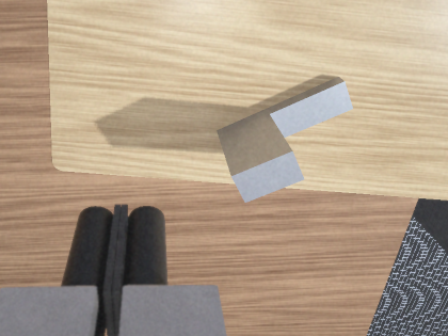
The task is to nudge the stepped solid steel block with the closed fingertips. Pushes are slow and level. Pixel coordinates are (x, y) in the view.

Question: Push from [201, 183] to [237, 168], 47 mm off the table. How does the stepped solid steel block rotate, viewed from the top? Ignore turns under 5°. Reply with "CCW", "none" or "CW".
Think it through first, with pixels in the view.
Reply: In the view, it goes mostly right.
The center of mass is at [266, 144]. Projected to the push's height, it's at [271, 154].
The push's line passes through the center of mass.
Pushing right, through the center of mass, slides it with almost no turn.
Answer: none
